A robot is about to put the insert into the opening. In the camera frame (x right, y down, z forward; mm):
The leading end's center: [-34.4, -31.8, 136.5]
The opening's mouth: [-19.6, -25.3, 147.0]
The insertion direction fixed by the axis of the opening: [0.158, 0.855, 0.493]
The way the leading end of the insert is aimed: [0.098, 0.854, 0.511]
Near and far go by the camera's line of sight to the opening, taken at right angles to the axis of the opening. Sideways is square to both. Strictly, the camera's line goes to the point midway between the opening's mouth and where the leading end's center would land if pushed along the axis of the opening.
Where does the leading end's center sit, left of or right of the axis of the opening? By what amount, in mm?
Left, 14 mm
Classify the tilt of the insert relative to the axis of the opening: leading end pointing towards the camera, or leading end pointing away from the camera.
Away
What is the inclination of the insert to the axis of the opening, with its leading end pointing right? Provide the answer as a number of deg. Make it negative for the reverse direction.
-3.1
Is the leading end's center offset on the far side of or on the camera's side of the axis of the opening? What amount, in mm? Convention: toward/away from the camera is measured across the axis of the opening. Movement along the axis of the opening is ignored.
Camera's side, 3 mm
